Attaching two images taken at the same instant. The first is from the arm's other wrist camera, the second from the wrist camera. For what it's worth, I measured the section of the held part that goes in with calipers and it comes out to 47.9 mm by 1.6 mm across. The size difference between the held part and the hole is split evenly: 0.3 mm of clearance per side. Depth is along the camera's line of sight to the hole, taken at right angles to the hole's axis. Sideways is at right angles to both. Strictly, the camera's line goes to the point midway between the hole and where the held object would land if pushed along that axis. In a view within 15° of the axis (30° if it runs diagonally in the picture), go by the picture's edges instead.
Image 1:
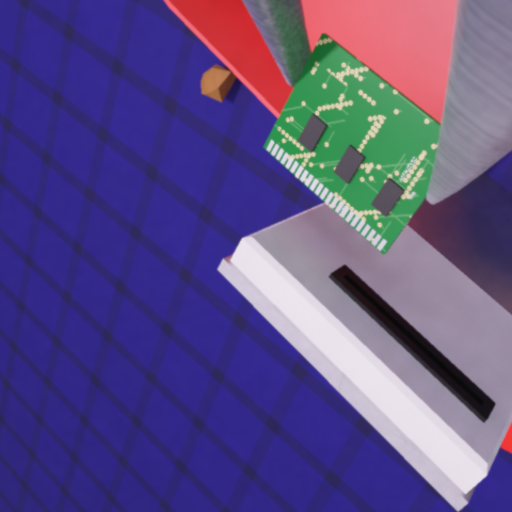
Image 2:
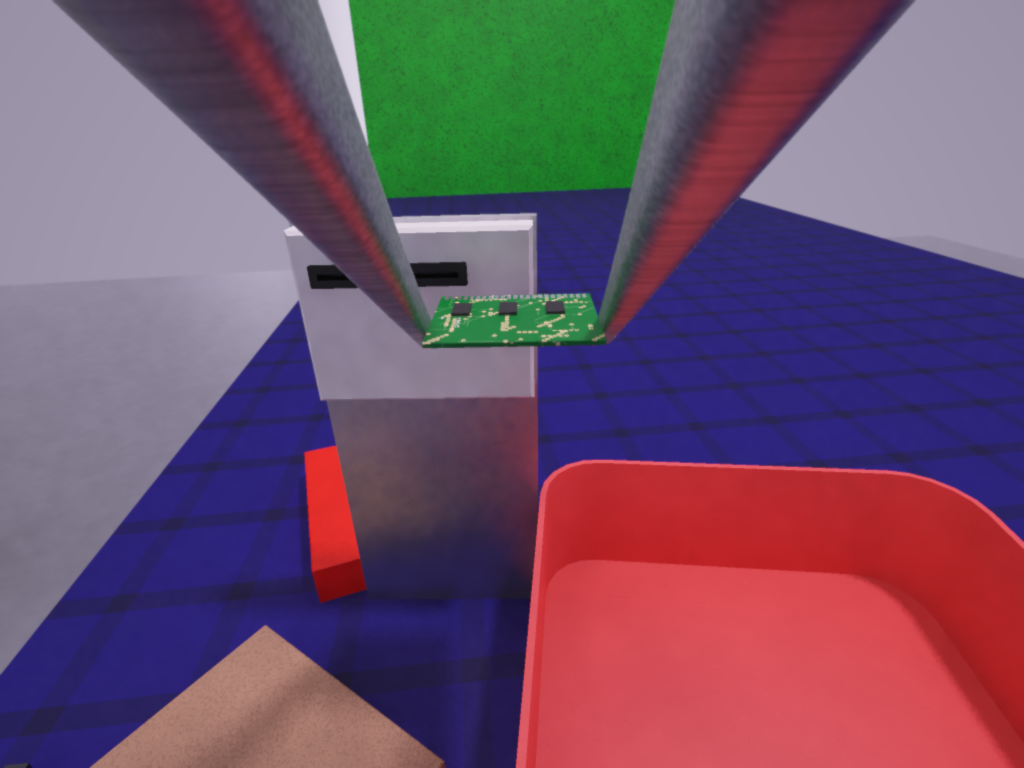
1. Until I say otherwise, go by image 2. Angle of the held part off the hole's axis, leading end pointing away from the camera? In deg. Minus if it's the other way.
0
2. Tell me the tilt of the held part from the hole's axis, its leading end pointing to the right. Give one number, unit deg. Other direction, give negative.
0
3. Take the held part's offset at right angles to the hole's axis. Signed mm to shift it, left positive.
41.4 mm
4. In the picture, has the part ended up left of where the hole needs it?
No
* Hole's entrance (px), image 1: (411, 336)
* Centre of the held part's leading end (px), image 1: (322, 198)
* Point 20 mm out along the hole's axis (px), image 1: (452, 286)
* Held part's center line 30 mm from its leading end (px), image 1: (373, 113)
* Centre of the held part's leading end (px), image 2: (515, 297)
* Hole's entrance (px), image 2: (387, 276)
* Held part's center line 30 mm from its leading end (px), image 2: (514, 331)
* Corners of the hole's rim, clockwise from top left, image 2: (316, 274), (458, 271), (458, 277), (317, 280)
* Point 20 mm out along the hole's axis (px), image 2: (372, 294)
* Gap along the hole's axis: 1.06 cm
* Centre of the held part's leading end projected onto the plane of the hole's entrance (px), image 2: (515, 287)
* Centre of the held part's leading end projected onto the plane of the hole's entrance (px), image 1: (306, 225)
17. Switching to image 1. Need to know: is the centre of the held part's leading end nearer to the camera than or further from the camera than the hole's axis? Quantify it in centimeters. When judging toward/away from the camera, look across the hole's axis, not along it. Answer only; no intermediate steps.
Further, 1.38 cm
